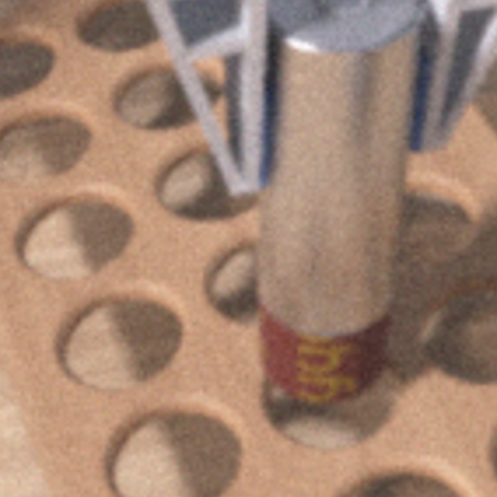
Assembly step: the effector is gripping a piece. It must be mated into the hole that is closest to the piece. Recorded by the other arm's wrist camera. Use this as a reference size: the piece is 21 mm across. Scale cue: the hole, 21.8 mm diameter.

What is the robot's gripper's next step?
Tilt the piece's top 6.6° left, pivoting on its tip. Move the piece 0.6 mm right and 2.2 mm to the near side. Then slide it straight in.
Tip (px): (324, 353)
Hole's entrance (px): (333, 388)
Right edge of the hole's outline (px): (398, 378)
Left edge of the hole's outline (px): (268, 398)
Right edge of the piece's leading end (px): (388, 348)
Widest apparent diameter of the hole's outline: 131 px
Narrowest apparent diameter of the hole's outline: 105 px
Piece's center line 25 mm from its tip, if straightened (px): (309, 250)
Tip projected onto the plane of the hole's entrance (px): (328, 378)
